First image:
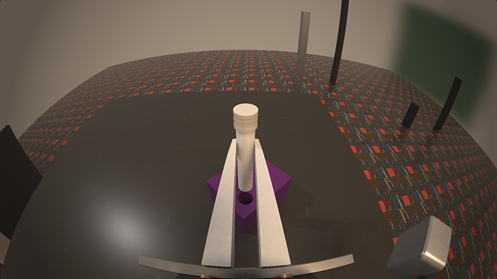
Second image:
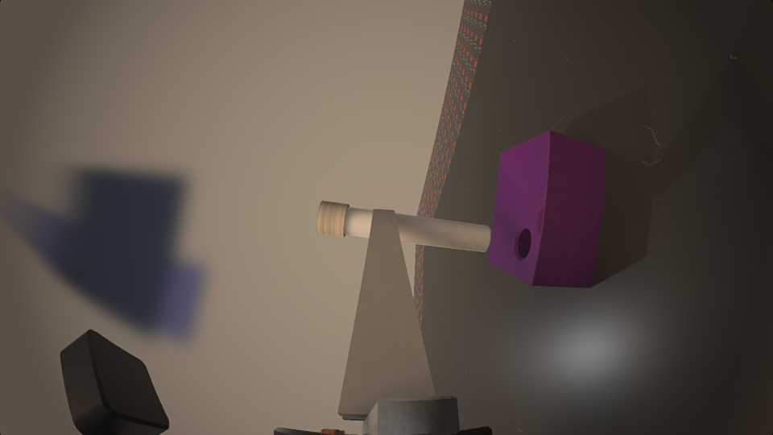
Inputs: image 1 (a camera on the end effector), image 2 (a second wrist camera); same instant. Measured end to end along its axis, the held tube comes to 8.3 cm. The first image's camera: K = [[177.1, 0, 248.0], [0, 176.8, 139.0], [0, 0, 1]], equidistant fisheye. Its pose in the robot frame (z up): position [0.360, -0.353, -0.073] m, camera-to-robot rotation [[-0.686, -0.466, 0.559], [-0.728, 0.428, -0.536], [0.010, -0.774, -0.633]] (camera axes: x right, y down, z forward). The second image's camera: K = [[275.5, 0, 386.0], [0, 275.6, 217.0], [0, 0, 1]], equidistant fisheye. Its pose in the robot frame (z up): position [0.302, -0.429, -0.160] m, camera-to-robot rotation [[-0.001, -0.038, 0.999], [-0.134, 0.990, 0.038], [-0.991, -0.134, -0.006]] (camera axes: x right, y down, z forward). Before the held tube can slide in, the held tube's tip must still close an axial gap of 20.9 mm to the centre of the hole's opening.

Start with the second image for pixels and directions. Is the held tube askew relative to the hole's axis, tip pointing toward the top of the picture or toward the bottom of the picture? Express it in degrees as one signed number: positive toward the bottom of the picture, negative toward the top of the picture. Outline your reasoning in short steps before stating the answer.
Tip at (487, 239)
50 mm back along its center line: (388, 226)
If it were straight, that would be at (388, 226)
The difference has a component of 0.2 px toward the bottom of the picture
At about 2.09 px/mm, that's 0.2 / 2.09 = 0.1 mm
Its tail end leans asin(0.1 / 50) = 0° that way
So: 0
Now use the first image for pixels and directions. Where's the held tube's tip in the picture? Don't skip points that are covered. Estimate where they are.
(245, 186)
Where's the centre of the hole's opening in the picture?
(245, 197)
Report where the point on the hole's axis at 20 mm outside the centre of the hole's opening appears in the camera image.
(245, 186)
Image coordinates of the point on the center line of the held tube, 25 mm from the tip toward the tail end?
(245, 169)
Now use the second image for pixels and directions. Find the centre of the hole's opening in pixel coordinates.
(522, 242)
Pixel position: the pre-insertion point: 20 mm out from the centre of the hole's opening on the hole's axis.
(488, 238)
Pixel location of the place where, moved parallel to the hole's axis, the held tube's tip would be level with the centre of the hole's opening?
(522, 243)
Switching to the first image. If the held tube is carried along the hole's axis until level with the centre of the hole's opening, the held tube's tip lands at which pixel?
(245, 197)
